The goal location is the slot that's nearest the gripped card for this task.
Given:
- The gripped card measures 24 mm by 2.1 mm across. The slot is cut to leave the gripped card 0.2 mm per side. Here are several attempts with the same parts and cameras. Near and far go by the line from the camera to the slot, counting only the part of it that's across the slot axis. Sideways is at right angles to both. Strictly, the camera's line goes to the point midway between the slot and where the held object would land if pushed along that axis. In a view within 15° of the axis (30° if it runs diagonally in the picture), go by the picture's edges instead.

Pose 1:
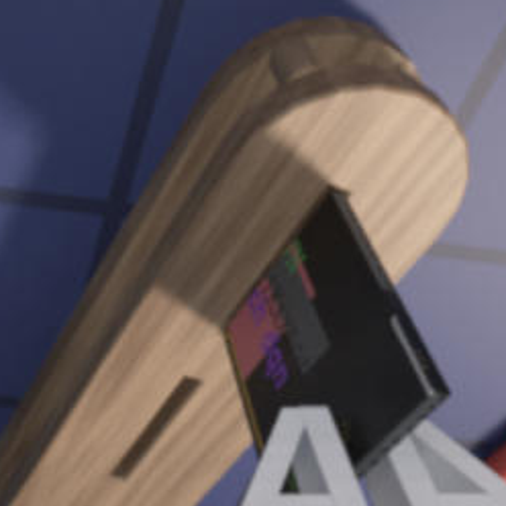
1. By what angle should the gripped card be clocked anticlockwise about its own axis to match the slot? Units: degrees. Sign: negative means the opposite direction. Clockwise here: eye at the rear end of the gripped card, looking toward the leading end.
0.0

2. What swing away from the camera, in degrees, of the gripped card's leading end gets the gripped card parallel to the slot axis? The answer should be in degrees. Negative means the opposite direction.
-0.3

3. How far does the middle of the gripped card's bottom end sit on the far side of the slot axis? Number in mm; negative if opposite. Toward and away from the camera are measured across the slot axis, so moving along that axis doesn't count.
0

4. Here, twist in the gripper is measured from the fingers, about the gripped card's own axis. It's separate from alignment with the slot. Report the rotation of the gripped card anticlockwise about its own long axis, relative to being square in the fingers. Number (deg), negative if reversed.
-20.8

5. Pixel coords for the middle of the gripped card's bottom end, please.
(279, 269)

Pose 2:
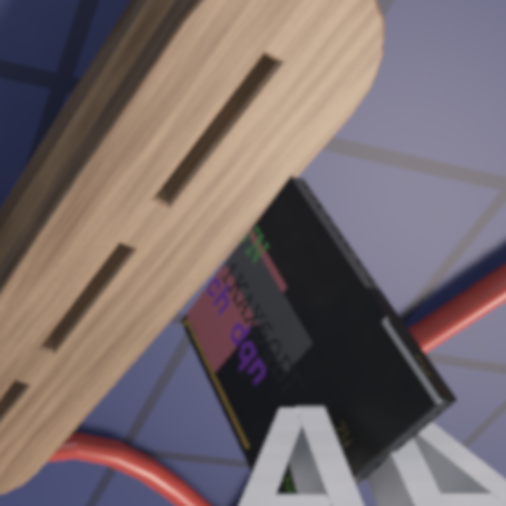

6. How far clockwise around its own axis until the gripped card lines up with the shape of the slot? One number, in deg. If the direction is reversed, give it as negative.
5.9

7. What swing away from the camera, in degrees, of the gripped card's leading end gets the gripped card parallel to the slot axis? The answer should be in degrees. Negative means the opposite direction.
7.8

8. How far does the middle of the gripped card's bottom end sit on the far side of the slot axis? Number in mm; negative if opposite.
2

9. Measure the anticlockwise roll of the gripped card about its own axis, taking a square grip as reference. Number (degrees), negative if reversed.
-22.5

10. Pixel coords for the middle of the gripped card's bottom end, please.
(237, 254)

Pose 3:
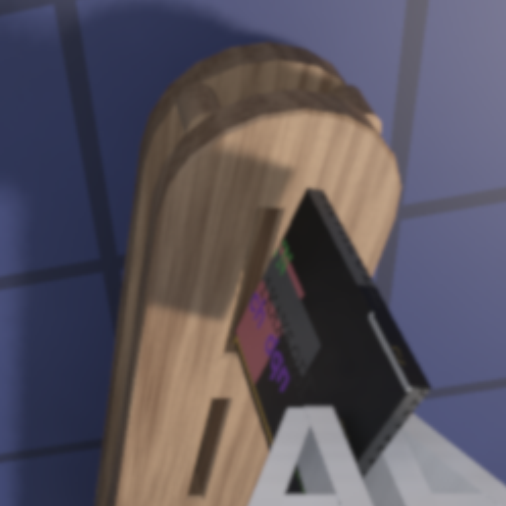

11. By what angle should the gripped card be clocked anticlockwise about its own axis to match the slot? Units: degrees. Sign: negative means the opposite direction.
9.9

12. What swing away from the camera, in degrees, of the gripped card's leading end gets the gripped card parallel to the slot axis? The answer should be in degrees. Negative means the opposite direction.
0.6

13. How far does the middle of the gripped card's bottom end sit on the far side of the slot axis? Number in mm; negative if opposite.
-4

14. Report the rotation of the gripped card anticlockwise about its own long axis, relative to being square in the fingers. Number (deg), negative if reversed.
-9.9

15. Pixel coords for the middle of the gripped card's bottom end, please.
(273, 269)

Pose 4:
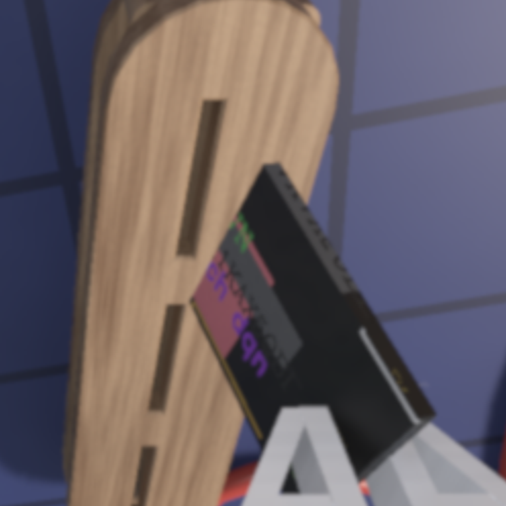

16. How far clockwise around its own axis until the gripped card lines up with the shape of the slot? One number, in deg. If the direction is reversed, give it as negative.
-6.9

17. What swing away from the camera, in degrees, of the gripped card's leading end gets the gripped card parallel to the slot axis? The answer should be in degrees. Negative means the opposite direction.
19.1

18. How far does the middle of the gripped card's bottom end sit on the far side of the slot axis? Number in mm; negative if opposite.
-3

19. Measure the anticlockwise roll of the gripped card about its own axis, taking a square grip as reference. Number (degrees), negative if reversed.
-8.8

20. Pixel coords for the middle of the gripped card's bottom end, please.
(229, 237)

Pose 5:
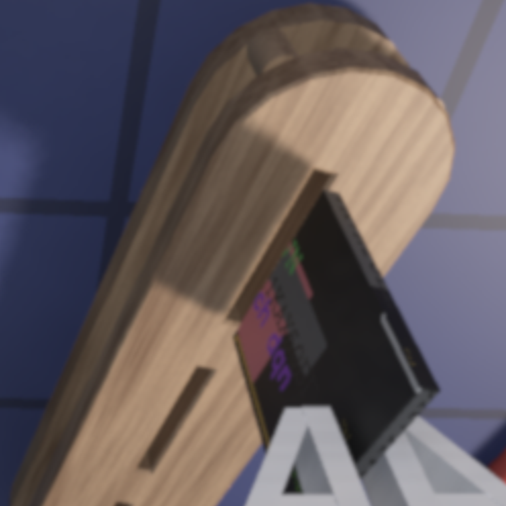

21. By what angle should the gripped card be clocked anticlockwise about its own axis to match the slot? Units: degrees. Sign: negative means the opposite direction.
0.0

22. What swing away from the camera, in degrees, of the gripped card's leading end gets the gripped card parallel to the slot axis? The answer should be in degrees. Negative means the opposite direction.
-0.3

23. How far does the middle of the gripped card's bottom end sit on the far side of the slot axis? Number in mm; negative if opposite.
0

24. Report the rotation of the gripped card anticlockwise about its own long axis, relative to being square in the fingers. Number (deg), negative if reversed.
-14.8

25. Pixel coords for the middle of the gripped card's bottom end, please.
(281, 269)

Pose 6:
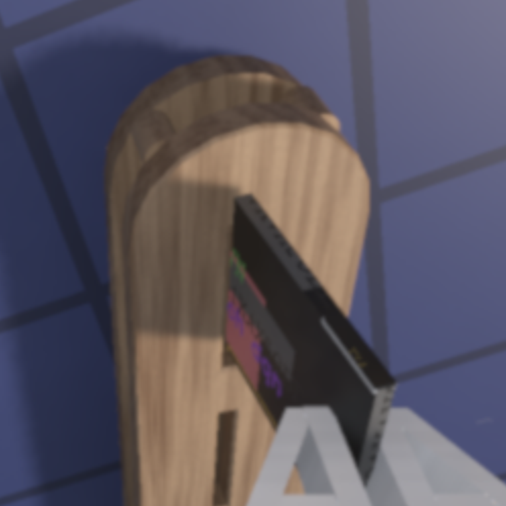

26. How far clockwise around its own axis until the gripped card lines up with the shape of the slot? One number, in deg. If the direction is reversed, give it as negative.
0.6

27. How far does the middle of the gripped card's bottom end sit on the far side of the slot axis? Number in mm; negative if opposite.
-5

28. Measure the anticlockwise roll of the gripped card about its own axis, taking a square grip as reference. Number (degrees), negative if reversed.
8.5

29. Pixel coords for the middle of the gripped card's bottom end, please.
(236, 275)
